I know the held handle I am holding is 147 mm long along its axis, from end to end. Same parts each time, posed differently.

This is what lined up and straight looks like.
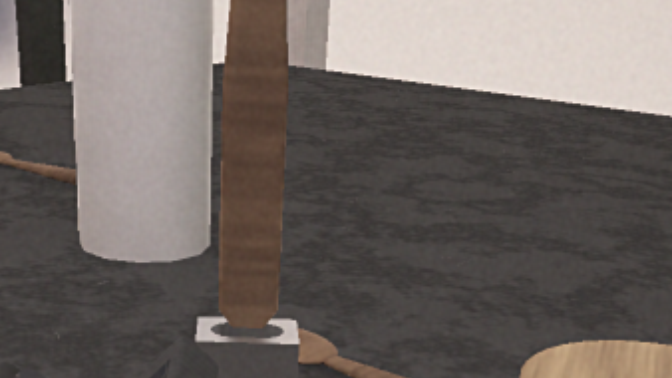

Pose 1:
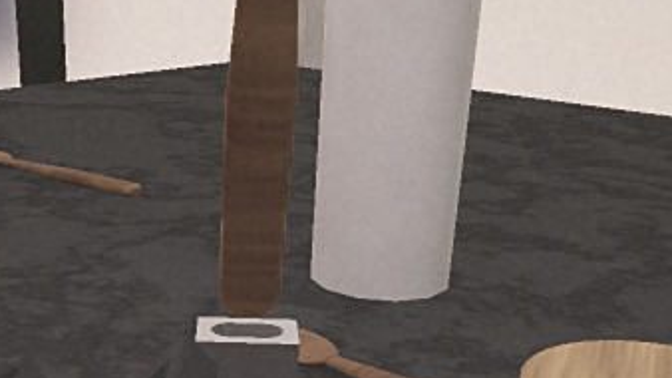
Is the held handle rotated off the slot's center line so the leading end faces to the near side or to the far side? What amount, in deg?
21° to the far side
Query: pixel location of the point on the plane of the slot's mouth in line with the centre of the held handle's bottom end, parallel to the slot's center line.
x=247, y=332

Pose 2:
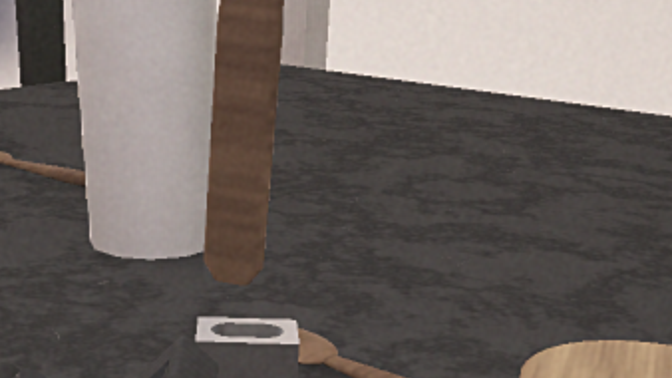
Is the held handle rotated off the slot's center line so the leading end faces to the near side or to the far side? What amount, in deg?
0°
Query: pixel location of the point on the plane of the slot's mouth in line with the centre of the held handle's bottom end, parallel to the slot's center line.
x=230, y=335

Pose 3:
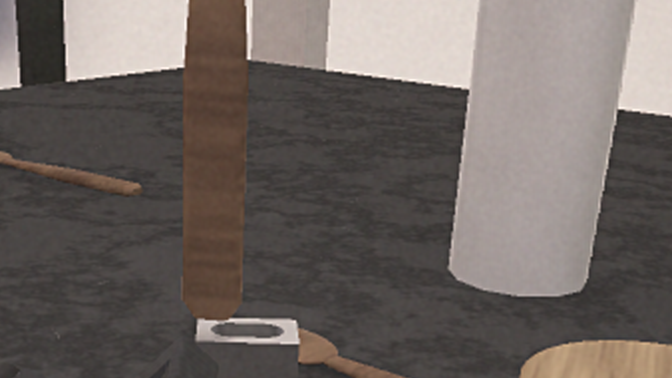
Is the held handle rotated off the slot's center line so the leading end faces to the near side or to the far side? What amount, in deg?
1° to the near side
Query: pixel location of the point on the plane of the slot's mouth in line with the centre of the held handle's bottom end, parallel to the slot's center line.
x=211, y=328

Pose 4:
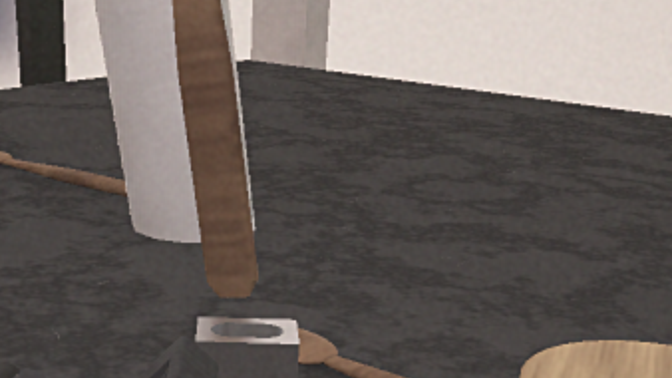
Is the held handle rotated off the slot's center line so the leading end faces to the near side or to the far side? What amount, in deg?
7° to the near side
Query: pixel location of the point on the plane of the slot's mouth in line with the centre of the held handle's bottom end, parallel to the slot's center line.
x=234, y=303

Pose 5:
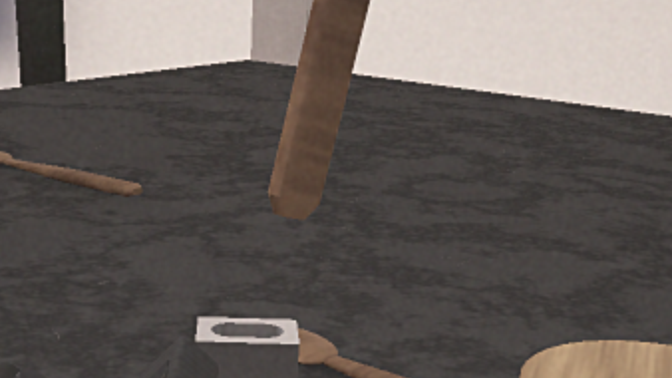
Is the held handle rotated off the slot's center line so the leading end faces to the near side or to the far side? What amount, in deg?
10° to the near side
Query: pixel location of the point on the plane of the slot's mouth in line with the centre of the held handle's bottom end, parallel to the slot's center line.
x=283, y=333

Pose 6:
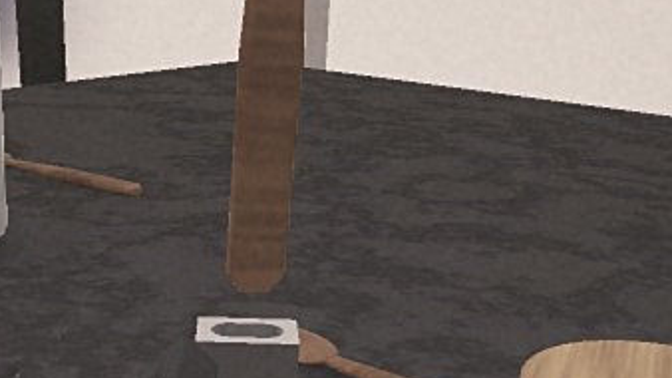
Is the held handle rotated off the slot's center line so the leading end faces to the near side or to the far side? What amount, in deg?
2° to the far side
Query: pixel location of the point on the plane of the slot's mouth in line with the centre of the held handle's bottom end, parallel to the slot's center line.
x=252, y=322

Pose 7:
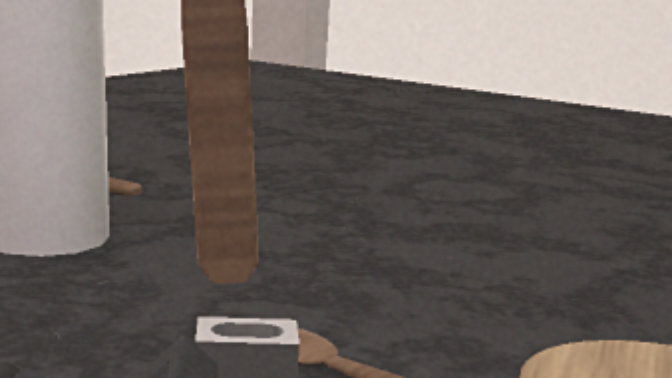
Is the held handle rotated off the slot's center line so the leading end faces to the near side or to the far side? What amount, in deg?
4° to the near side
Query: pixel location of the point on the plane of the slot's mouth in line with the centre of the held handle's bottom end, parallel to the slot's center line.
x=228, y=331
